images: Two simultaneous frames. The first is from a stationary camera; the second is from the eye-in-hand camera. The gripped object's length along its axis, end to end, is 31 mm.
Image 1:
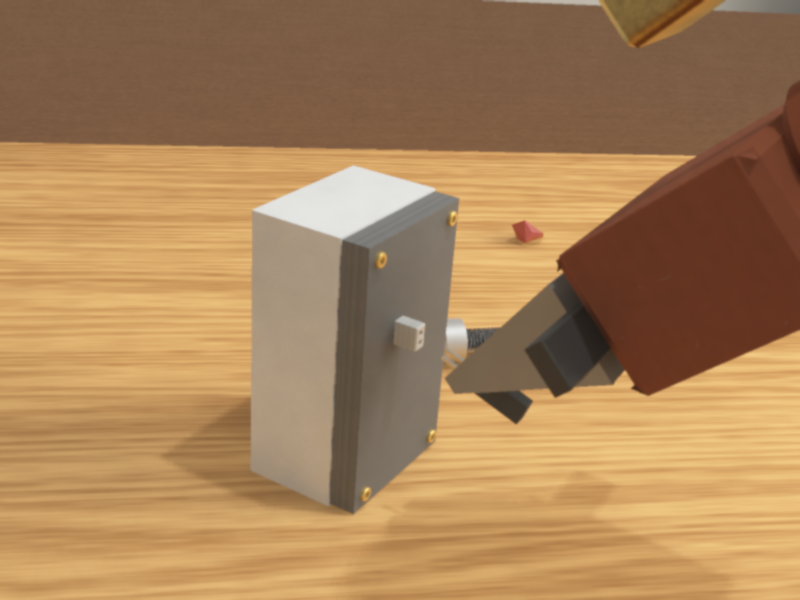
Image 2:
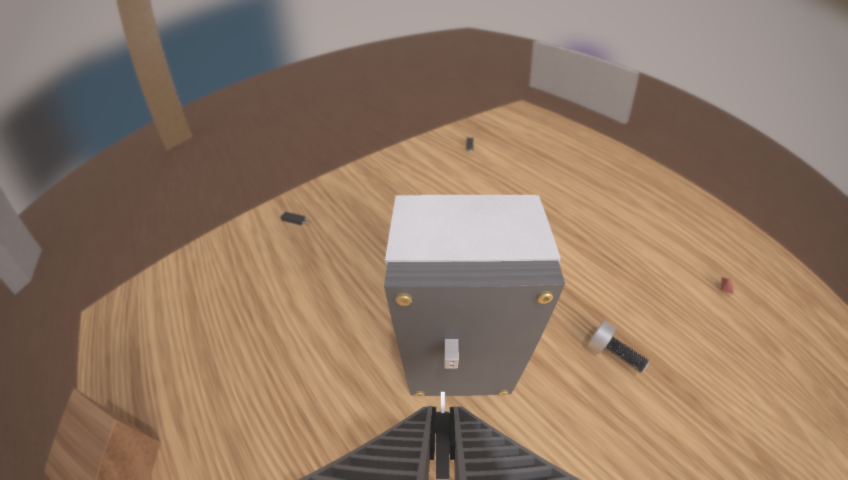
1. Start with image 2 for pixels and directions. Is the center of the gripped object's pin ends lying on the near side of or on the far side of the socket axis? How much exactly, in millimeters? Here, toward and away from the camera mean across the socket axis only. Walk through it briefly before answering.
Image 2: tip at (442, 391), socket at (451, 364)
Image 1: tip at (444, 353), socket at (420, 337)
Let g be the gap along the axis, d the offset away from image 2's camera, and s the offset to the right in image 2
s ≈ -3.1 mm
In image 2 it looks 9.9 mm out along the axis: 0.91 g + 0.41 d + 0.01 s = 9.9
In image 1 it looks 2.1 mm across the axis (down is positive): 0.85 d - 0.53 s = 2.1
Solving: g = 10.7 mm, d = 0.5 mm
Final answer: Far side, 0.5 mm

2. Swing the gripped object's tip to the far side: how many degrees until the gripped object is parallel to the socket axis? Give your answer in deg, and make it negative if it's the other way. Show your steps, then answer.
If it were straight, the gripped object would be seen about 71° from end-on
It's seen about 91° from end-on
Its rear end leans 91 - 71 = 20° to the far side, so its tip points to the near side
Final answer: 20

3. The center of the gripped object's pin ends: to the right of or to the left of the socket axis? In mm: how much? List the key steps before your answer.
Tip at (442, 391), socket at (451, 364)
Gap along the axis ≈ 10.6 mm
Pushed straight in, it lands at (442, 364)
Its miss has a component of 8.5 px left
Scale that way ≈ 2.75 px/mm
Offset = 8.5 / 2.75 = 3.1 mm
Final answer: Left, 3.1 mm
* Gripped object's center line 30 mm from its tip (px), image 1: (521, 410)
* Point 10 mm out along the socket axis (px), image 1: (447, 347)
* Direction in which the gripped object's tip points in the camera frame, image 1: [-0.78, -0.57, 0.26]
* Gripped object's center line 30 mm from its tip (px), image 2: (442, 473)
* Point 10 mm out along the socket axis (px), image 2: (451, 389)
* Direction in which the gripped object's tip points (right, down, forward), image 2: [0.00, -0.90, 0.43]
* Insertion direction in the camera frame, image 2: [0.04, -0.70, 0.72]
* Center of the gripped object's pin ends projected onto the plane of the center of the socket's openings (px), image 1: (415, 342)
